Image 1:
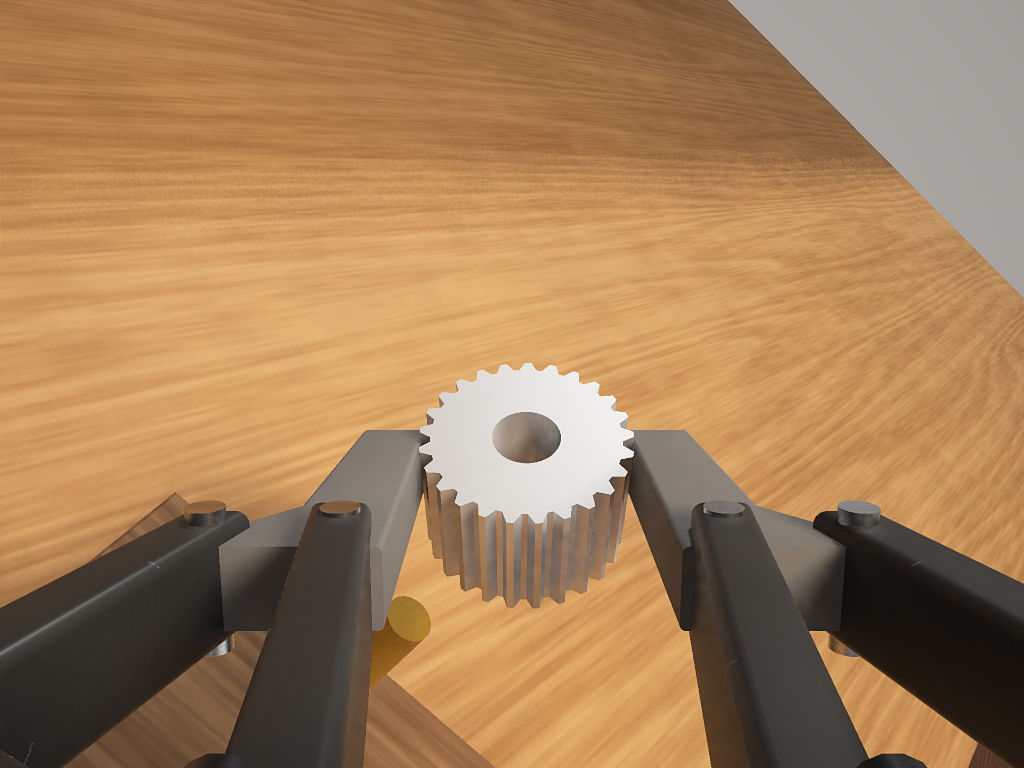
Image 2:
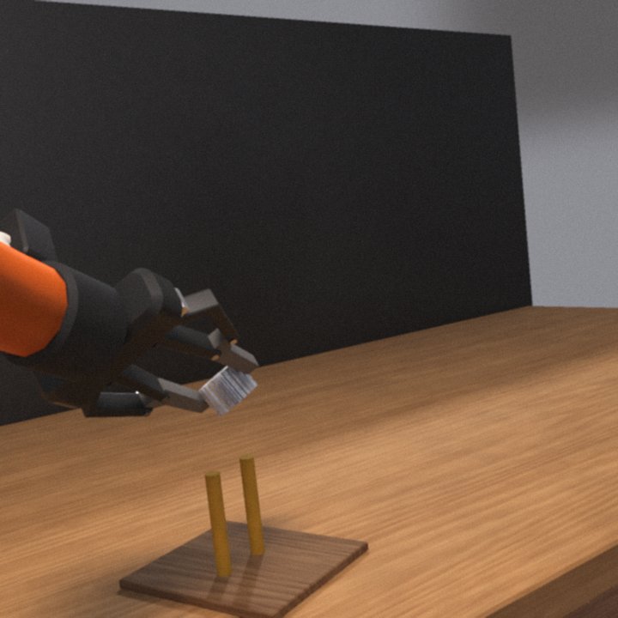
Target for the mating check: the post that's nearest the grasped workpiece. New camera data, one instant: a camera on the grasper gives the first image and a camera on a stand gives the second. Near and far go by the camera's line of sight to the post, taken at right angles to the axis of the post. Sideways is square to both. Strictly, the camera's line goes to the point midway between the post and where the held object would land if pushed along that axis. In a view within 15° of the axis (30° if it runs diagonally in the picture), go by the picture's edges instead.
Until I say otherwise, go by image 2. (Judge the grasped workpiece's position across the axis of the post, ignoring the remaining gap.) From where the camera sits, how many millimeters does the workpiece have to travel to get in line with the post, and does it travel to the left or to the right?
0.8 mm, to the right
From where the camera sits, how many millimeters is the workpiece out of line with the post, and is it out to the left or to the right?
0.8 mm, to the left
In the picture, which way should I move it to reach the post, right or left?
right
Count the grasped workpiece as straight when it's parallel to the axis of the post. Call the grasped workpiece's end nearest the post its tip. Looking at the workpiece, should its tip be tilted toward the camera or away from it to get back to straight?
away
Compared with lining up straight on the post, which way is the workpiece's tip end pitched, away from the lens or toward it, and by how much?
Toward the lens, 7°
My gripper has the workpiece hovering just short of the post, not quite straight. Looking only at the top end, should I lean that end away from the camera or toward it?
Toward the camera.
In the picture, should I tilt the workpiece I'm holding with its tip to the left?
Yes
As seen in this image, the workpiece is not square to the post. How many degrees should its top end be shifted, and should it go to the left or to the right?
33 degrees, to the right
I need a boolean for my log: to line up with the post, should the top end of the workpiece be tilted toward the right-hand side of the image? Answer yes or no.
yes
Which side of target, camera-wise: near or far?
Near.
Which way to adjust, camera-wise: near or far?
Far.
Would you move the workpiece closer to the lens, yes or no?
No
